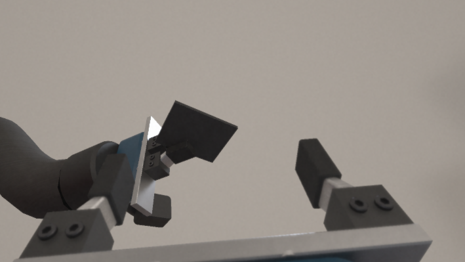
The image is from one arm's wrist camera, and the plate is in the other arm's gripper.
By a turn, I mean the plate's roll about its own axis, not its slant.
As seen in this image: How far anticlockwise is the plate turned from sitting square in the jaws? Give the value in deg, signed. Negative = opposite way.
-6
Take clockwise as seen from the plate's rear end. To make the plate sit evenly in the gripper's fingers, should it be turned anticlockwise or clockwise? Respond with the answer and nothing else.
clockwise
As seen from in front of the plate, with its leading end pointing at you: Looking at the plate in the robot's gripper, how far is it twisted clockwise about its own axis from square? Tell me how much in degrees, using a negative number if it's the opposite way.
6
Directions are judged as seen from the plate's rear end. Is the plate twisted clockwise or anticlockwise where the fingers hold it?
anticlockwise
